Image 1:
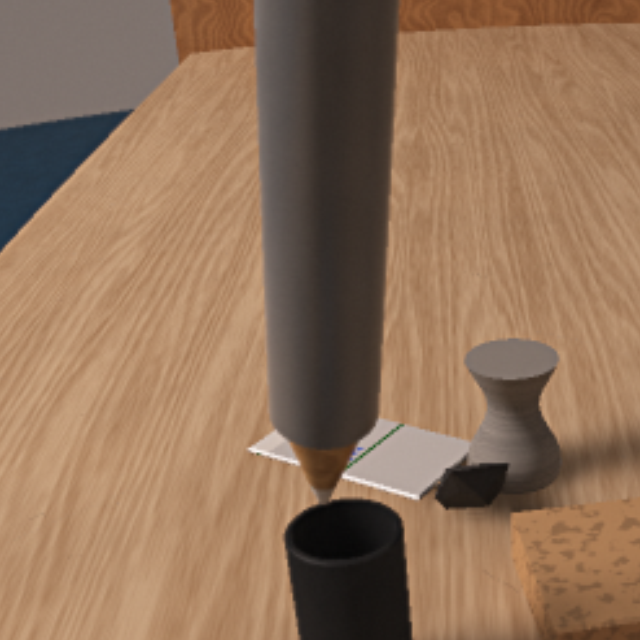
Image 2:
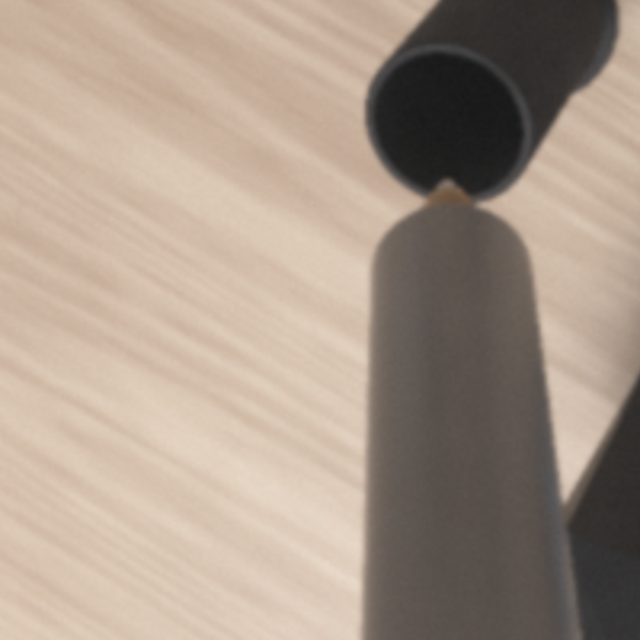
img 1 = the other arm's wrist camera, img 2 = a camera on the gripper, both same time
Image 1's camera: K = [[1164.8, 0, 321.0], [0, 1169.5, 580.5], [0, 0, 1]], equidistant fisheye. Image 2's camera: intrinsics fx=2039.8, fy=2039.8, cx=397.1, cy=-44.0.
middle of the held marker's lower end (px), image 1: (323, 500)
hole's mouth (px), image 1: (343, 529)
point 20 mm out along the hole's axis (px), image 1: (332, 438)
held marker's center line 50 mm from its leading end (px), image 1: (324, 287)
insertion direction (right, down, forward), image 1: [0.11, 0.81, 0.58]
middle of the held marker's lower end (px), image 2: (446, 187)
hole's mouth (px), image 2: (447, 125)
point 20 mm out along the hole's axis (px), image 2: (400, 189)
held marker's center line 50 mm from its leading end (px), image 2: (457, 400)
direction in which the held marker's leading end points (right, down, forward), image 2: [0.00, -0.33, 0.94]
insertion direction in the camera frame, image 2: [0.31, -0.31, 0.90]
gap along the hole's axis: 9.3 mm
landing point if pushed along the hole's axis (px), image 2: (467, 157)
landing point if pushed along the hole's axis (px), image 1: (328, 542)
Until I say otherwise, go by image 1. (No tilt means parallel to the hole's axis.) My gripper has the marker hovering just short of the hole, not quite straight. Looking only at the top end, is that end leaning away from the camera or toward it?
Toward the camera.
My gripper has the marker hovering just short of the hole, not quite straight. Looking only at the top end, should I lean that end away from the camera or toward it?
Away from the camera.
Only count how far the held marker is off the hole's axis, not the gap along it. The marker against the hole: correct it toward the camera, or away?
away
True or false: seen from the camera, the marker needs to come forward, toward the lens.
False
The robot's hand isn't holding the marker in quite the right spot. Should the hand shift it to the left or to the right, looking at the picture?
It should shift it to the right.
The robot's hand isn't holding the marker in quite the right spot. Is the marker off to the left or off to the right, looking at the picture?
It's off to the left.
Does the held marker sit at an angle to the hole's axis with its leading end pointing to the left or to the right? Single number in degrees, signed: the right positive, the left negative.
-5
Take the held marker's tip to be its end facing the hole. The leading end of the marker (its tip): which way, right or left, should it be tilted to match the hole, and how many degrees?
Right, 5°
